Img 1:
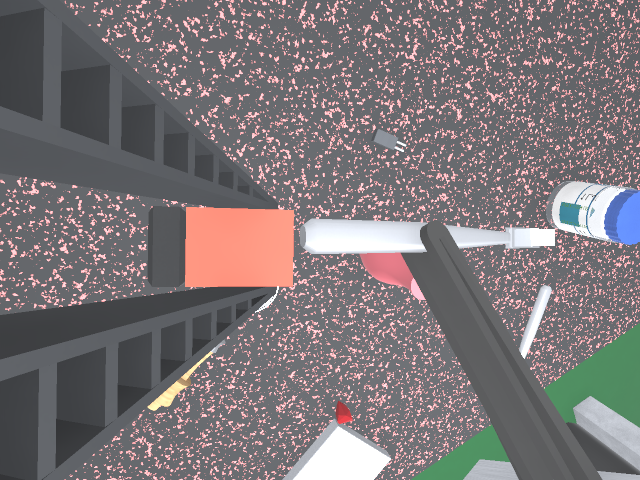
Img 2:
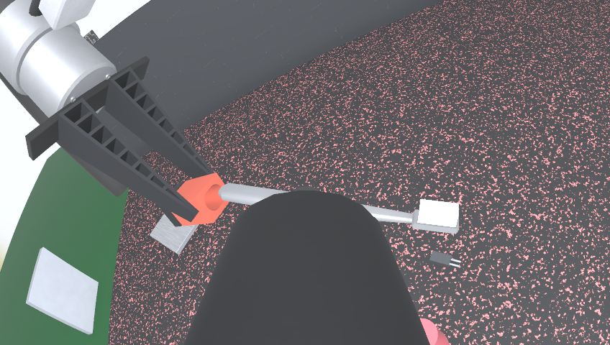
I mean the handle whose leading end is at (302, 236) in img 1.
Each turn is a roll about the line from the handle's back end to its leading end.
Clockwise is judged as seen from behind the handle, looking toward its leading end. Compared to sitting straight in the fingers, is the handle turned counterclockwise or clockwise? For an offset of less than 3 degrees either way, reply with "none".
counterclockwise
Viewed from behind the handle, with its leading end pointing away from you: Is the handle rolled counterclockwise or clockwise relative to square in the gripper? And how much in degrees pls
counterclockwise, 19.9 degrees
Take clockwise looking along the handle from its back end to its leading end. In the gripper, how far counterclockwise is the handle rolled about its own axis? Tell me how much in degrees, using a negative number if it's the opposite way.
19.9
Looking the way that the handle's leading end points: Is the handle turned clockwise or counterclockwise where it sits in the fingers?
counterclockwise
